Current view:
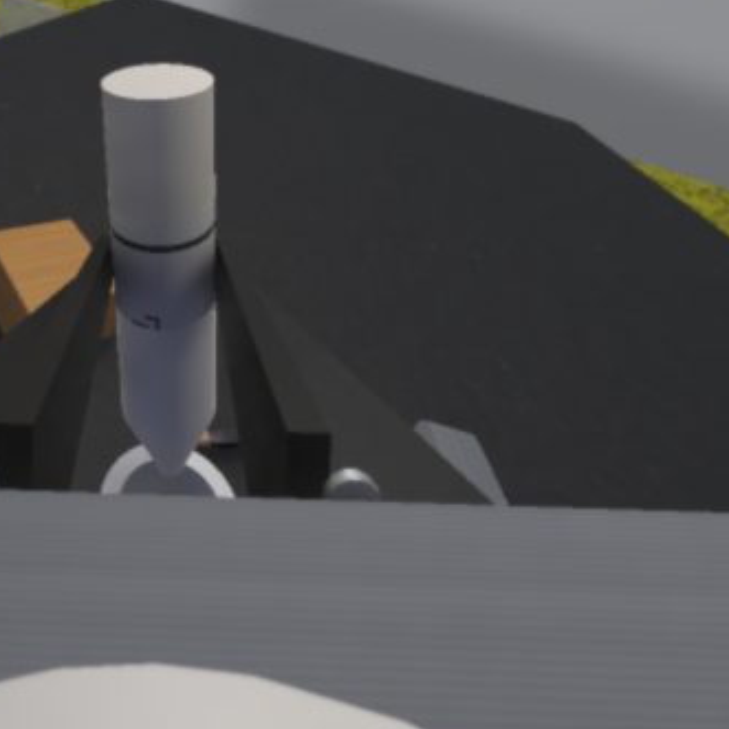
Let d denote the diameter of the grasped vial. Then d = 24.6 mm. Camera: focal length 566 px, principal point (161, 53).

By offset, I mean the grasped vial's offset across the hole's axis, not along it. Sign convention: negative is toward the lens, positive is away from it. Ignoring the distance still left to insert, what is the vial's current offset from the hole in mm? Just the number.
11
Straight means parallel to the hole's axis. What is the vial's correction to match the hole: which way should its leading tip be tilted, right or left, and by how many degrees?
Left, 13 degrees
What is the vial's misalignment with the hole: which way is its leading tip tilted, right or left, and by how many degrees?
Right, 13 degrees
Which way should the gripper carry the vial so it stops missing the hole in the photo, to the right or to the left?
It should carry it to the right.
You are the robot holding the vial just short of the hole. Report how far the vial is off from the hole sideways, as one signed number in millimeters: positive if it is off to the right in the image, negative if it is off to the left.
-3 mm
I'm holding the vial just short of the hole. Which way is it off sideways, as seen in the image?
Left.
